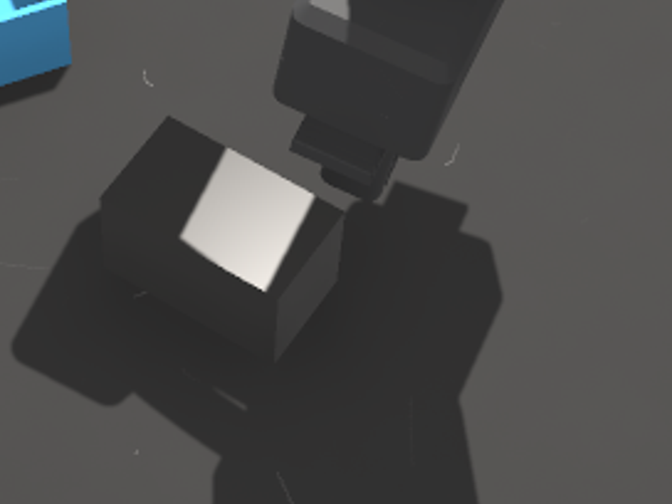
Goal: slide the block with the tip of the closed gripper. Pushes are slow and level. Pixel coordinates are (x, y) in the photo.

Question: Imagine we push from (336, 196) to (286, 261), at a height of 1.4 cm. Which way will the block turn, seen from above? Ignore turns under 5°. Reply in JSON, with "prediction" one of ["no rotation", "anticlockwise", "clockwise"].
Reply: {"prediction": "clockwise"}
